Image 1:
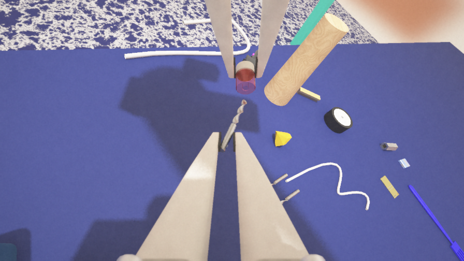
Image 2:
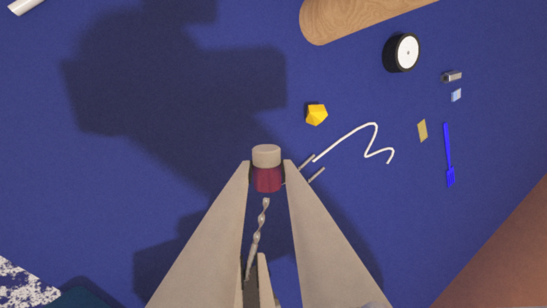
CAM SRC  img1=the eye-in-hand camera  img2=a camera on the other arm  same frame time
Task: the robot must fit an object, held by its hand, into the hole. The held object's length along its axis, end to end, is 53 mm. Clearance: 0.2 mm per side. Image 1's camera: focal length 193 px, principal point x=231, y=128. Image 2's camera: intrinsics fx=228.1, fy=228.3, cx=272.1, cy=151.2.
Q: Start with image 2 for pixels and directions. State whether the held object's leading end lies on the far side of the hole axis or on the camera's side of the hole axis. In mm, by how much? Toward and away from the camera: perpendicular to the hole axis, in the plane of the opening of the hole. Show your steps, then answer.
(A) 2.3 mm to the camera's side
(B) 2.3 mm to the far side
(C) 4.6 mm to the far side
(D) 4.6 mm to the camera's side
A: Image 2: leading end at x=266, y=197, hole at x=267, y=186
Image 1: leading end at x=244, y=101, hole at x=245, y=88
Let g be the gap along the axis, d the offset away from image 2's camera, and s the offset to the right in image 2
s ≈ -0.7 mm
In image 2 it looks 6.5 mm out along the axis: 0.89 g - 0.45 d = 6.5
In image 1 it looks 10.2 mm out along the axis: 0.74 g + 0.67 d + 0.03 s = 10.2
Solving: g = 9.6 mm, d = 4.6 mm
Answer: C
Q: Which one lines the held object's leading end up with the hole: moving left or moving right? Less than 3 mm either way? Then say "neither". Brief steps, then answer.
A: Leading end at x=266, y=197, hole at x=267, y=186
Gap along the axis ≈ 9.6 mm
Pushed straight in, it lands at x=266, y=183
Its miss has a component of 1.1 px left
Scale that way ≈ 1.68 px/mm
Offset = 1.1 / 1.68 = 0.7 mm
Answer: neither
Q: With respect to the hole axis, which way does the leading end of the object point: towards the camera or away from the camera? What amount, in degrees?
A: away, 16°
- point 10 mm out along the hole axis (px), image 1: x=245, y=98
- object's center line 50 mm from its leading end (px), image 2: x=246, y=274
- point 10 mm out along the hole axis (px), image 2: x=268, y=201
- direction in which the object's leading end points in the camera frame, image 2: [0.26, -0.97, -0.03]
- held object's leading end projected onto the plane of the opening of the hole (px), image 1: x=244, y=92
